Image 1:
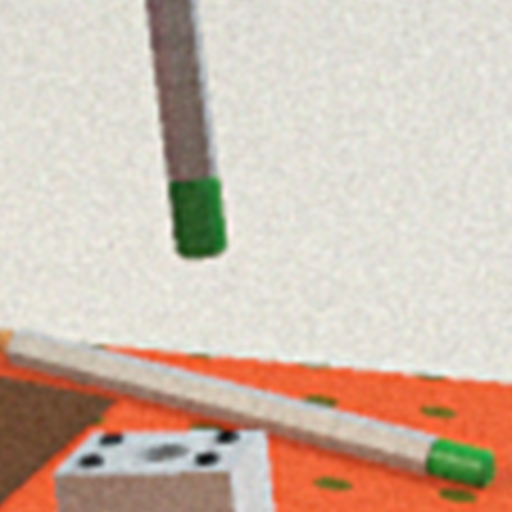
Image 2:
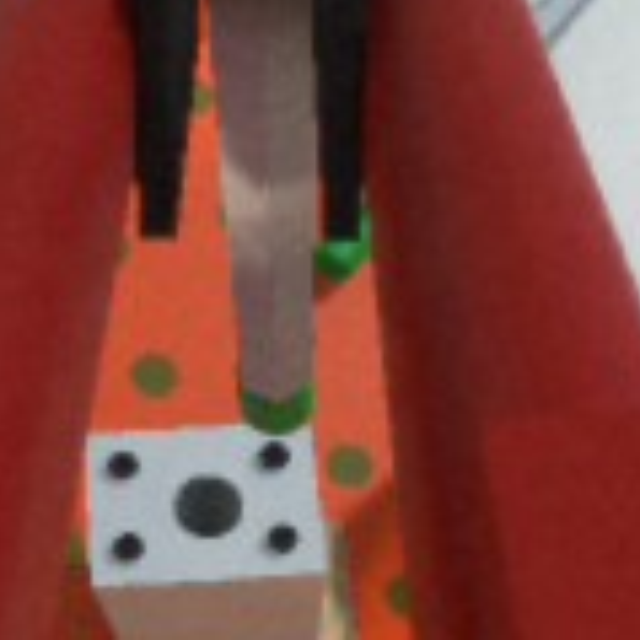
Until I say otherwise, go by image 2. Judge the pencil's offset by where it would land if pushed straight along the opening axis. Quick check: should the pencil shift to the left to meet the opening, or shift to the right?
It should shift to the left.

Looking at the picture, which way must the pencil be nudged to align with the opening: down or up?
Down

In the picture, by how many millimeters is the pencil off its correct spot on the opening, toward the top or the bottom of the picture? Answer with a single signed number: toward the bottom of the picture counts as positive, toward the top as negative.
-5 mm

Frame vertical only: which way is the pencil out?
Toward the top
